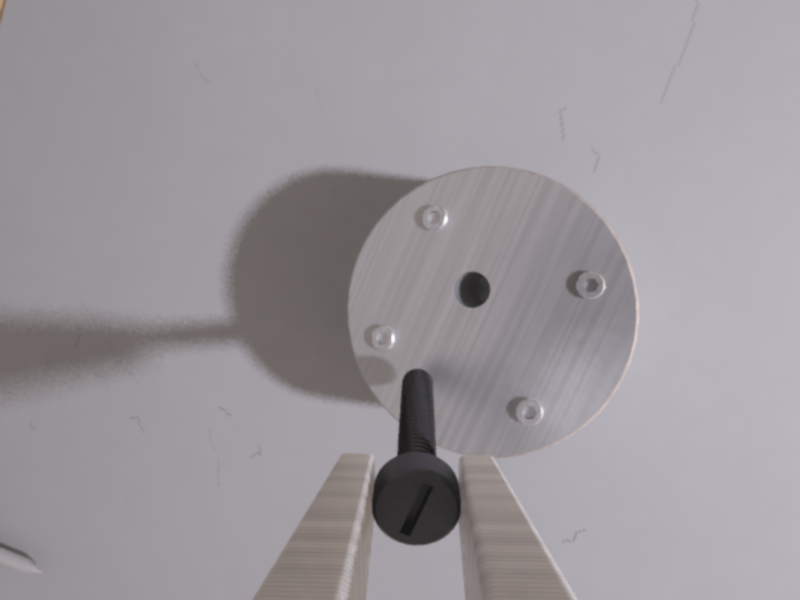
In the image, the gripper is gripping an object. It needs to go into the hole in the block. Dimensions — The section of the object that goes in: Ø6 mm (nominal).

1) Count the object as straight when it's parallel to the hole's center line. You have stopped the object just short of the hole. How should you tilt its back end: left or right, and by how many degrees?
Left, 15°
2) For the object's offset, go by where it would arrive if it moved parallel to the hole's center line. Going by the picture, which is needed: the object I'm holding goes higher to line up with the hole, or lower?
higher
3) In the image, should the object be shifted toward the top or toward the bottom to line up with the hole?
Toward the top
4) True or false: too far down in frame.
True
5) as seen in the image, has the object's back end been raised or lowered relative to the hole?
it's been lowered.
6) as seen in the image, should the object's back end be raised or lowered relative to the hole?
it should be raised.
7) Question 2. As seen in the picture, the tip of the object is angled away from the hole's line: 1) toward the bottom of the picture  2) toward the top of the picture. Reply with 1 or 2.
2
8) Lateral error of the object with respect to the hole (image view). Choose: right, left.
Left
